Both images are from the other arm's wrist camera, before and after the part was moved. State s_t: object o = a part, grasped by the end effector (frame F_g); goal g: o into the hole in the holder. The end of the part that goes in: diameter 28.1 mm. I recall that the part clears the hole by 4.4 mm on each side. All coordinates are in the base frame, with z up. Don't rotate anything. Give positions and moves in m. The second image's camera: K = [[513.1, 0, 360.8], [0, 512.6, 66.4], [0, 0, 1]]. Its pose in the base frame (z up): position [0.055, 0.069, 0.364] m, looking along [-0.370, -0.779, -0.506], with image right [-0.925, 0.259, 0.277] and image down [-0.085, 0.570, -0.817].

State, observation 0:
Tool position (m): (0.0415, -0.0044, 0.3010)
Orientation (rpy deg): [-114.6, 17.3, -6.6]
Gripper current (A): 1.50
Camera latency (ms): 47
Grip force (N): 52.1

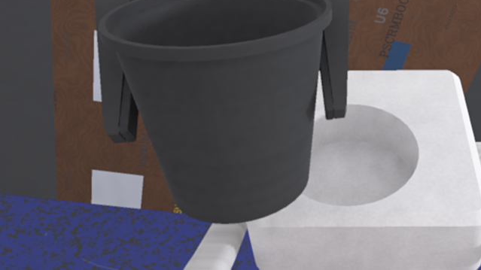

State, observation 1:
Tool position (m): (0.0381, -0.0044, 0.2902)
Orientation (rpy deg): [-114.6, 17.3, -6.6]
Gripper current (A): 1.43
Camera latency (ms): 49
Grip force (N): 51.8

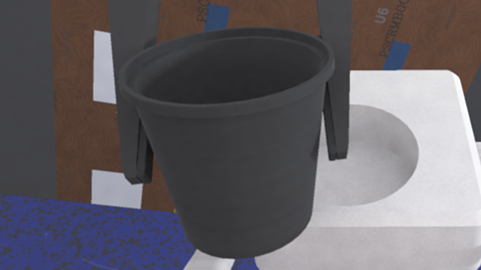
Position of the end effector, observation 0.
(0.0415, -0.0044, 0.3010)
